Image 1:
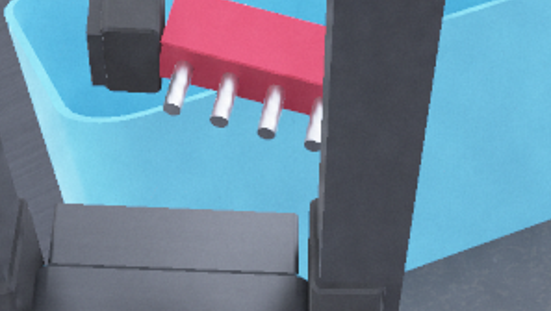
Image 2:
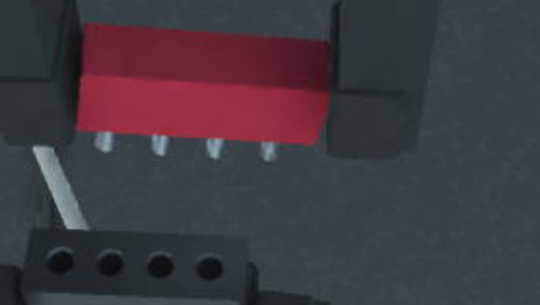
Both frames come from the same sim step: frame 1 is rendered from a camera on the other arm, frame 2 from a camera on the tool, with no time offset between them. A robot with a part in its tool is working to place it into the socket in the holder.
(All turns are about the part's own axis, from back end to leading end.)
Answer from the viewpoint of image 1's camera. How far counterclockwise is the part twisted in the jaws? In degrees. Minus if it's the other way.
-6
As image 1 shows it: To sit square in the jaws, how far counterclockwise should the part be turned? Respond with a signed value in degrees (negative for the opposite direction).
+6
